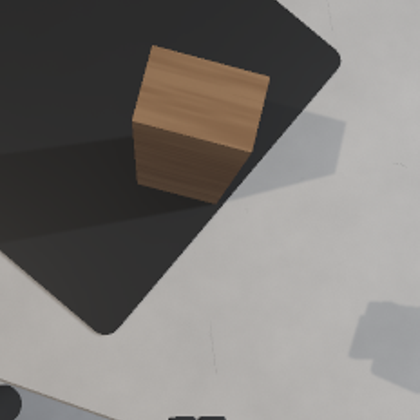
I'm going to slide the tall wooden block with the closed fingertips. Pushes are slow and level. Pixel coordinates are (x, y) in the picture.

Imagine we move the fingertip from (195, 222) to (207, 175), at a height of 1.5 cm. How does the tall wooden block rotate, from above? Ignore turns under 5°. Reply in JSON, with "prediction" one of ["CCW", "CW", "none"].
{"prediction": "CCW"}
